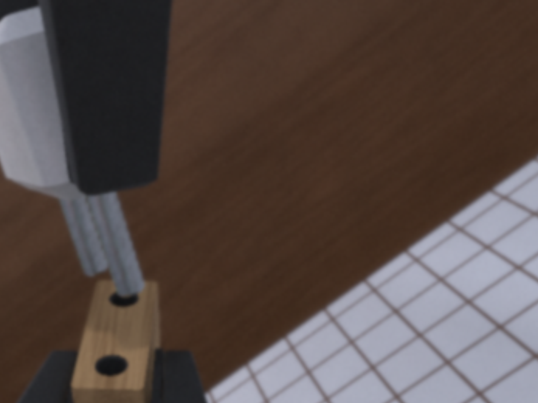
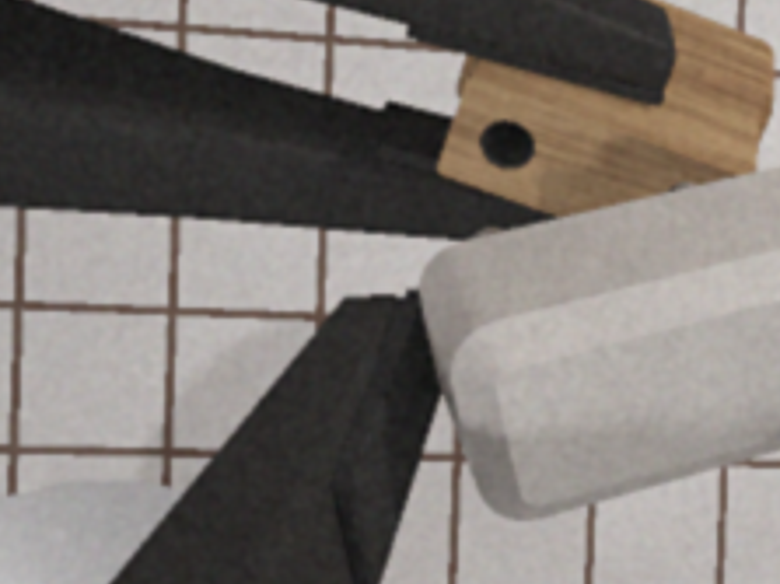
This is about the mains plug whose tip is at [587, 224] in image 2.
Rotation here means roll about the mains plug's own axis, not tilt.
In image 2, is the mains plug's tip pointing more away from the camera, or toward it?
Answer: away
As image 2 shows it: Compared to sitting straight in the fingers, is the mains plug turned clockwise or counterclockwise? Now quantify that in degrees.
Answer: counterclockwise, 6°
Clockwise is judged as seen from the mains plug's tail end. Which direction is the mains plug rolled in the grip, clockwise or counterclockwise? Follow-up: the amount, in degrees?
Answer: counterclockwise, 6°
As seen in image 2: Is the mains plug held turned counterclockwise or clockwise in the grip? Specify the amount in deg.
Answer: counterclockwise, 6°
